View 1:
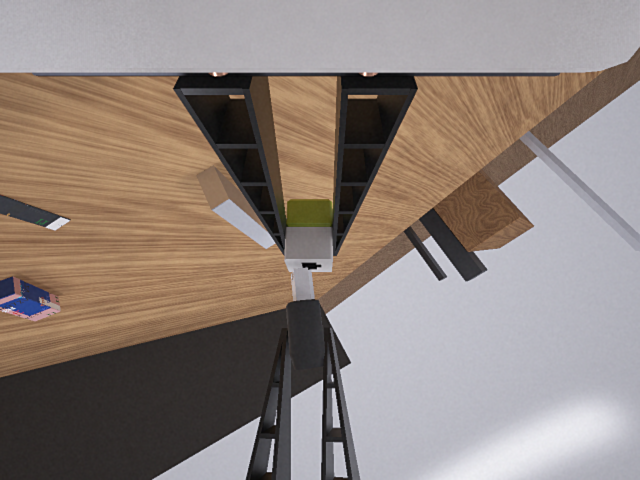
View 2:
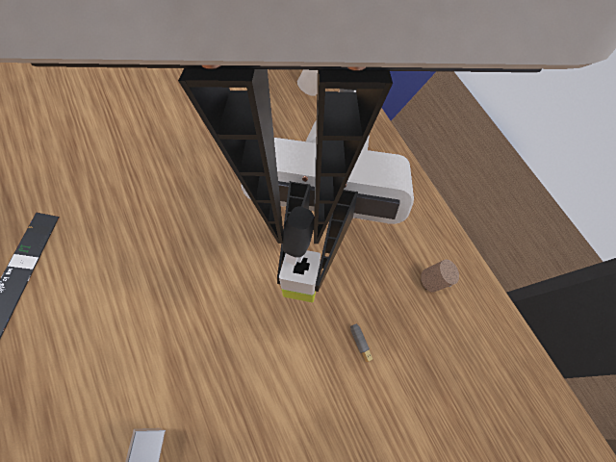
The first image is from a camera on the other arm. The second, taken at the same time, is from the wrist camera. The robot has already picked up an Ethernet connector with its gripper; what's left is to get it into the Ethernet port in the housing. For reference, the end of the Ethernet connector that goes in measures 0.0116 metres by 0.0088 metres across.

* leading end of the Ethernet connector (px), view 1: (299, 271)
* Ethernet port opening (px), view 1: (309, 266)
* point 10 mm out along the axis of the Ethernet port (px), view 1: (309, 286)
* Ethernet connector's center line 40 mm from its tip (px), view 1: (308, 361)
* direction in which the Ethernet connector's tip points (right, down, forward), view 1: [-0.13, -0.93, 0.34]
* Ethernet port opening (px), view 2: (300, 265)
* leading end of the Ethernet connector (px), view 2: (294, 256)
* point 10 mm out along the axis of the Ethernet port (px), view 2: (299, 257)
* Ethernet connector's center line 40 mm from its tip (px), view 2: (300, 220)
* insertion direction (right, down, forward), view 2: [-0.01, 0.56, 0.83]
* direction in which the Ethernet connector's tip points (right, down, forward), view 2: [-0.13, 0.53, 0.84]
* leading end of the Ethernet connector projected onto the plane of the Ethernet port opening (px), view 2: (294, 259)
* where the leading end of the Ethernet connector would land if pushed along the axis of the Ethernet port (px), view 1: (299, 264)

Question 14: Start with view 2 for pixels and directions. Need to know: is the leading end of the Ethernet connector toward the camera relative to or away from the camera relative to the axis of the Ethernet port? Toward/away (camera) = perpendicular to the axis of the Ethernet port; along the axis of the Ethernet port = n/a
away

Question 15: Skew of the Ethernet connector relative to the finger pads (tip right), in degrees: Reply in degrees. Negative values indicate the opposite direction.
-7

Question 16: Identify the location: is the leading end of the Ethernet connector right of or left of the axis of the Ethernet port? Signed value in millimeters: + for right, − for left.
-3.5

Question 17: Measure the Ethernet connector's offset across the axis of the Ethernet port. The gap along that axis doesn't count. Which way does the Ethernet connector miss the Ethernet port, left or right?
left

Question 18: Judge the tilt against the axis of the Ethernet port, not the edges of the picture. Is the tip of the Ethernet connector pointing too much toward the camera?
No

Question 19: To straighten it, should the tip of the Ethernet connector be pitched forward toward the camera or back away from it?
The tip should be pitched forward toward the camera.

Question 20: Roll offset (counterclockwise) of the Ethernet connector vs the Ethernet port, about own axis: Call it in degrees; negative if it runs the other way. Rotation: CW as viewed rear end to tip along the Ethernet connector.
-12

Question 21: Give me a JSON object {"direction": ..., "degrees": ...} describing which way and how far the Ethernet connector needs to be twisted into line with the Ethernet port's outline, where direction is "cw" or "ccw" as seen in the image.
{"direction": "ccw", "degrees": 12}

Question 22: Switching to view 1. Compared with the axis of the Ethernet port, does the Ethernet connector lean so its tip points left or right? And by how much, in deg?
left, 7 degrees
